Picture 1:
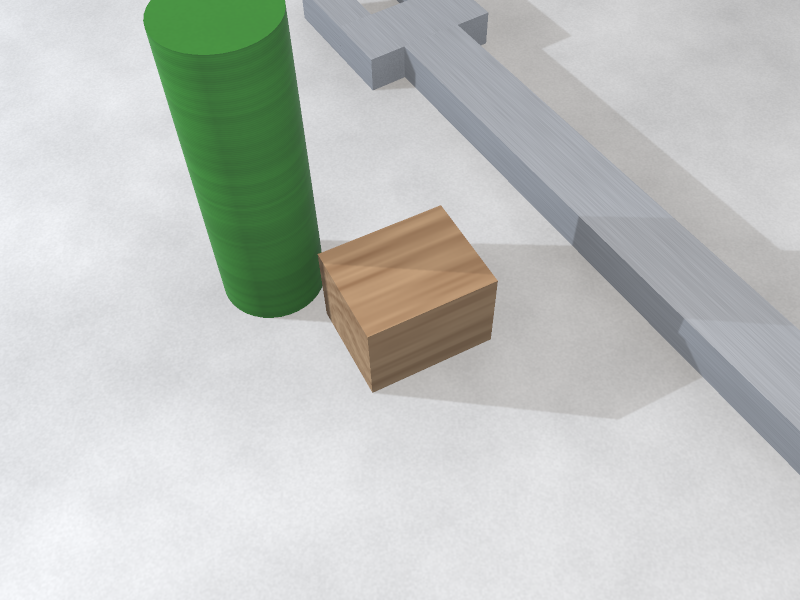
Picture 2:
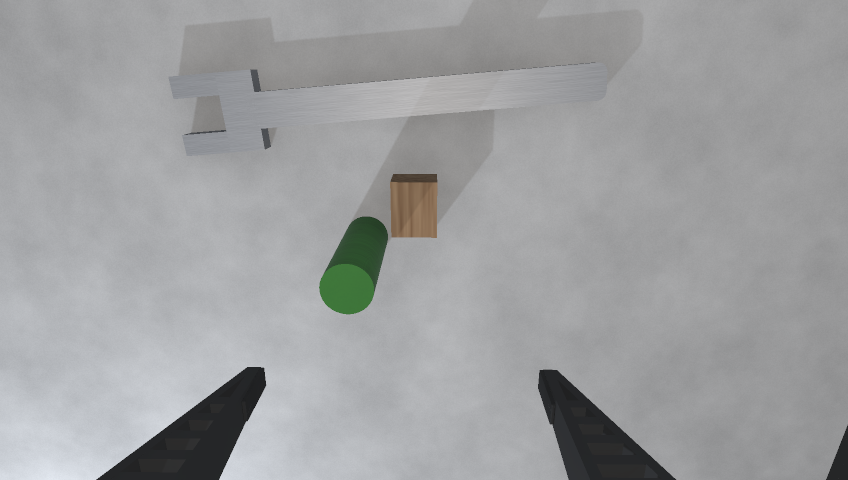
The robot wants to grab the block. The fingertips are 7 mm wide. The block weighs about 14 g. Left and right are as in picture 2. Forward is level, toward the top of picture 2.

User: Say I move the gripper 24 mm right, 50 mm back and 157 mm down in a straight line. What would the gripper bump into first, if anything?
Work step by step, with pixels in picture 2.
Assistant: Path of the gripper's tip: (401, 377) to (452, 304)
Height above the table: 165 mm to 7 mm
Nothing is in the way.
Answer: Nothing
